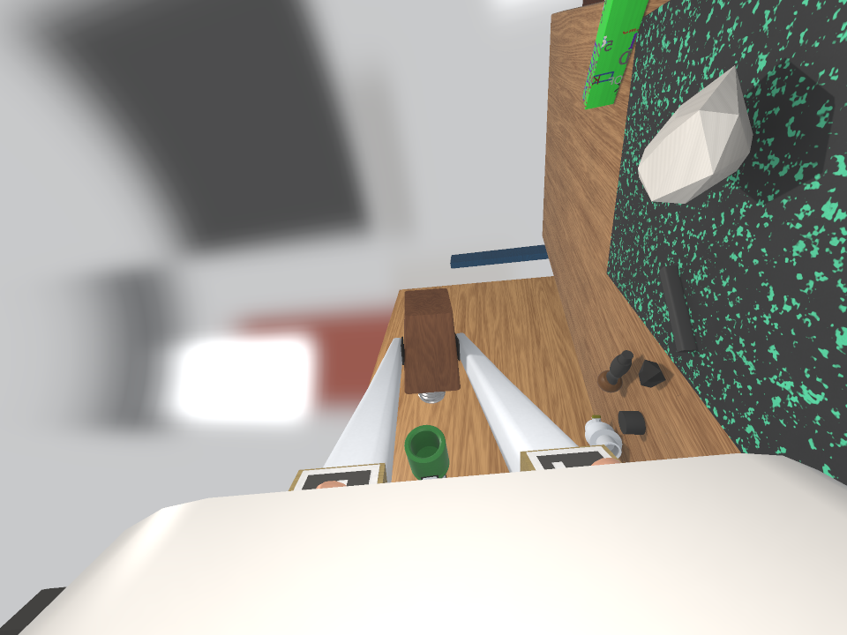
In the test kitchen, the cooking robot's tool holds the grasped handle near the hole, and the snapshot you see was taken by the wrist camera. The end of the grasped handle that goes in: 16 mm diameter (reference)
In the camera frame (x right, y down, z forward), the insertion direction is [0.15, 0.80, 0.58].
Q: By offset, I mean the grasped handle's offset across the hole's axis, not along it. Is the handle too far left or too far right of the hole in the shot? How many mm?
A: Right, 10 mm
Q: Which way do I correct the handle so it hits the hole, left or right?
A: left
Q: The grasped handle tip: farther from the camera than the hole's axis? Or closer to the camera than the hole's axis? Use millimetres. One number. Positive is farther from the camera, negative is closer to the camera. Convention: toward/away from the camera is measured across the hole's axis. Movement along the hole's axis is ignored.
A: 14
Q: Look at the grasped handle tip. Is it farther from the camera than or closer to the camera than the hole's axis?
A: farther
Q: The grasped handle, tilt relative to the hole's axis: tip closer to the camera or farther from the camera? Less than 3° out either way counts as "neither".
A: neither
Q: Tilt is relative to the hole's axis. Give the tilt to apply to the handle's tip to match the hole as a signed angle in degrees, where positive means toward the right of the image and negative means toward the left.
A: +5.5°
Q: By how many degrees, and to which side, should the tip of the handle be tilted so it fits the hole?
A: 5.5° to the right
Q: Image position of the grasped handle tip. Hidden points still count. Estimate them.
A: [431, 393]
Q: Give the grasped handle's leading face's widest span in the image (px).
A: 25 px
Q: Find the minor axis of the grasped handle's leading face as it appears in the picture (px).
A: 20 px
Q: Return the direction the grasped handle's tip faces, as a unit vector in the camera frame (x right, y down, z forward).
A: [0.05, 0.80, 0.59]
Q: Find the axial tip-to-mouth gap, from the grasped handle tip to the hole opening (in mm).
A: 23 mm
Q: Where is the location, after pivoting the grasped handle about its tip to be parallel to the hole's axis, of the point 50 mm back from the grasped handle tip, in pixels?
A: [418, 324]
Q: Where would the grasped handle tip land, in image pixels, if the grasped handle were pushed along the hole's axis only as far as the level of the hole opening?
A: [436, 418]
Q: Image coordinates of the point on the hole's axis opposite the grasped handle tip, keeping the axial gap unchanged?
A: [418, 417]
